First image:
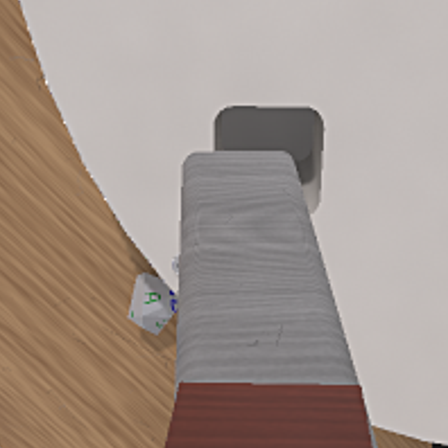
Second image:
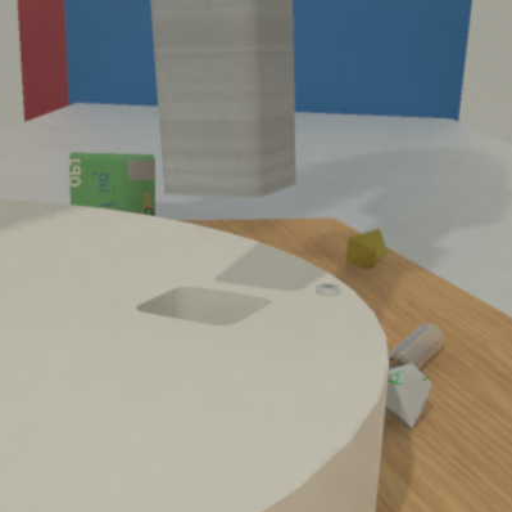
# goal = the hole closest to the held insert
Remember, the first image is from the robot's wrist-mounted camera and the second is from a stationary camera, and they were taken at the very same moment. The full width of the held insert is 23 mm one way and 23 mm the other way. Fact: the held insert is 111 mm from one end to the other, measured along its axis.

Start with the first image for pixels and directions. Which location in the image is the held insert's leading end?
x=239, y=208

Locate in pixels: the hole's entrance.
x=268, y=164

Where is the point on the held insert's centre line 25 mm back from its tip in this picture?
x=244, y=257

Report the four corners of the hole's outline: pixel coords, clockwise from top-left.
x=212, y=106, x=325, y=106, x=319, y=218, x=215, y=217

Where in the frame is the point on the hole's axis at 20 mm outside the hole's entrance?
x=268, y=196

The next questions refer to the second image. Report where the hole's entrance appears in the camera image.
x=204, y=304

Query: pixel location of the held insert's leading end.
x=231, y=188

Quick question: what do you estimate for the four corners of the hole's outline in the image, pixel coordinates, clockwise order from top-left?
x=127, y=309, x=183, y=284, x=277, y=299, x=229, y=327

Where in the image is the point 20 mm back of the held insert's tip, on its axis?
x=227, y=90

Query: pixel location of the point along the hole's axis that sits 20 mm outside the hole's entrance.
x=205, y=217

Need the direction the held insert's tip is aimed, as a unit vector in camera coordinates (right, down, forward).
[0.03, 0.93, 0.36]

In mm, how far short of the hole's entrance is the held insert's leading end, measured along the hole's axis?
27 mm

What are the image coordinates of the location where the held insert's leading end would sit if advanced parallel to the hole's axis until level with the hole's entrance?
x=228, y=308

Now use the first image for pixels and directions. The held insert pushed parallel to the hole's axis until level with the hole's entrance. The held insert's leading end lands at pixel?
x=242, y=164

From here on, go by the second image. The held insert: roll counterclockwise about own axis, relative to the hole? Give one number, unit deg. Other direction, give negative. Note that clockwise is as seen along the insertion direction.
0

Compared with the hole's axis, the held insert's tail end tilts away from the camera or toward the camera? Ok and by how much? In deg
1 deg away

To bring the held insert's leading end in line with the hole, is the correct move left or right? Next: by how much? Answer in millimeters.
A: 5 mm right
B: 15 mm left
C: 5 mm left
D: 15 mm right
C

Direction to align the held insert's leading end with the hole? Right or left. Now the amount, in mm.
5 mm left

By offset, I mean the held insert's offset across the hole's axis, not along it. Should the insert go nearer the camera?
No

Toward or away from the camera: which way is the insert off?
Toward the camera

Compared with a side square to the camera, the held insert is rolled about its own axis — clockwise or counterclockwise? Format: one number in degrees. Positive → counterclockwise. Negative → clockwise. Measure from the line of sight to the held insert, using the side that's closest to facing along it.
-27
